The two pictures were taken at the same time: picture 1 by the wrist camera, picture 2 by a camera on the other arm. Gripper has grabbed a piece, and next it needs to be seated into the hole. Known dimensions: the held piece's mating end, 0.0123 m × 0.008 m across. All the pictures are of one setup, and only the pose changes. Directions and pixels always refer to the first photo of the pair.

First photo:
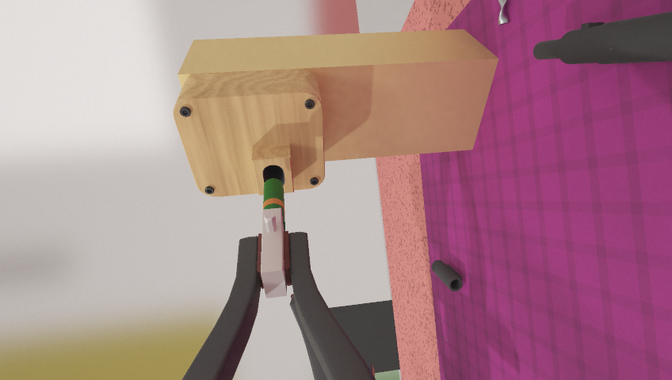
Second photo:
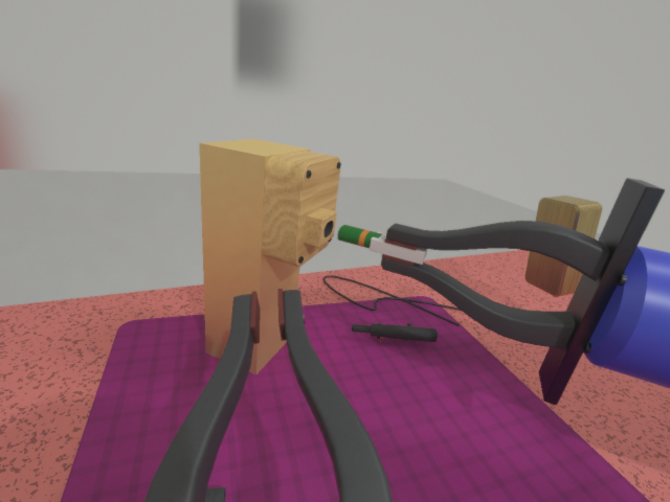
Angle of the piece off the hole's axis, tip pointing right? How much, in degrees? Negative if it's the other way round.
0.0
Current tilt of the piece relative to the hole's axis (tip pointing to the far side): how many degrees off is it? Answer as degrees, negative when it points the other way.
0.0
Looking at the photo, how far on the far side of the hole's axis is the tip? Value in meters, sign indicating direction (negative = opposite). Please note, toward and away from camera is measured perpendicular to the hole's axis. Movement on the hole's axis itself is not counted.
0.0000
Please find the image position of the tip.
[274, 188]
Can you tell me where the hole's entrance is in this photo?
[273, 177]
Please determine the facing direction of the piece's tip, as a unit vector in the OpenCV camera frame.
[-0.15, -0.65, 0.74]

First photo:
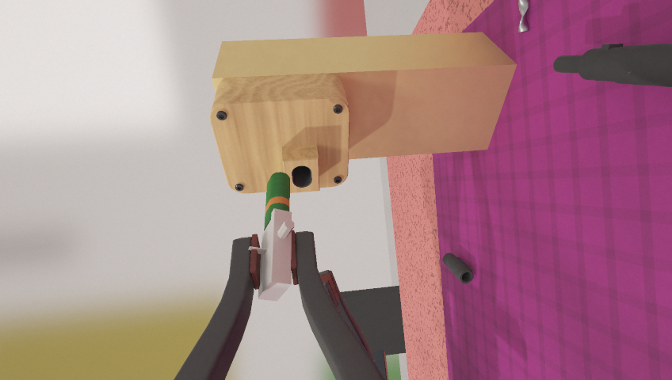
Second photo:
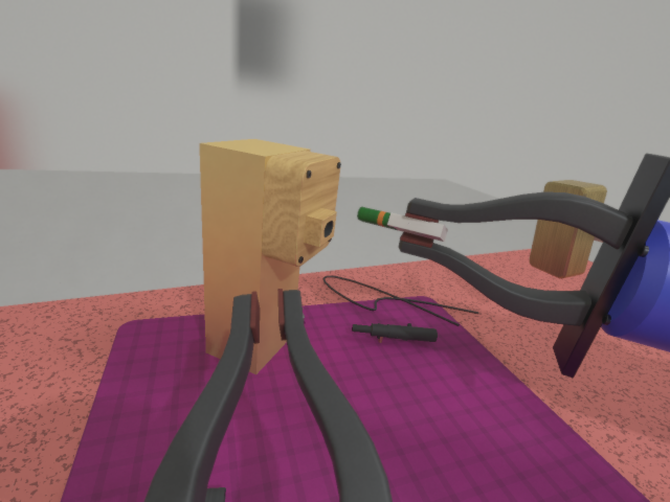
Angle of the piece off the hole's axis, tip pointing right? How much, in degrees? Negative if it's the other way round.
2.3
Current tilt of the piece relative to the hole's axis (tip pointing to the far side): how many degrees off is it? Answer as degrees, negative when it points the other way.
-8.3
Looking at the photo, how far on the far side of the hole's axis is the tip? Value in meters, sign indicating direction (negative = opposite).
-0.0110
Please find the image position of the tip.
[278, 181]
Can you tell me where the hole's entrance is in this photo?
[302, 176]
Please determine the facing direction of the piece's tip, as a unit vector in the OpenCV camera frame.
[-0.08, -0.78, 0.62]
